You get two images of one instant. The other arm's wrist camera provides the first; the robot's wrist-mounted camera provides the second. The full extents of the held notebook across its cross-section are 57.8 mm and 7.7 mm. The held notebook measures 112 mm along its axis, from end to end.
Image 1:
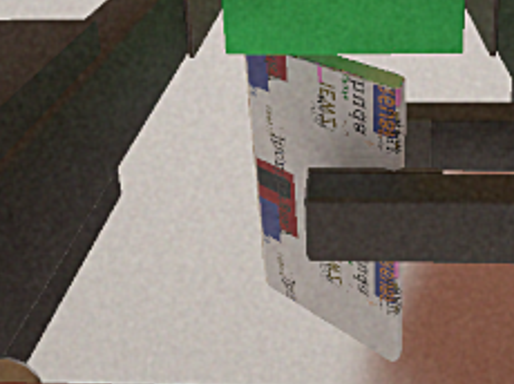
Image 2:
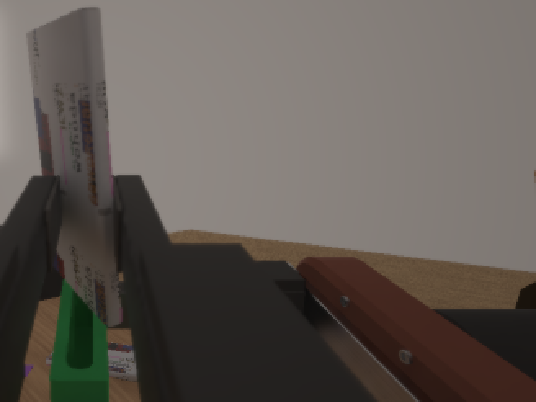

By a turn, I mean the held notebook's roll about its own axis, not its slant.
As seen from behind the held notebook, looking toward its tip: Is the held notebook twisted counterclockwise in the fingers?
Yes
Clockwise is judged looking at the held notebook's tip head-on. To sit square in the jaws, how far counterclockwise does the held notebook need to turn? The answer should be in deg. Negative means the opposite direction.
28
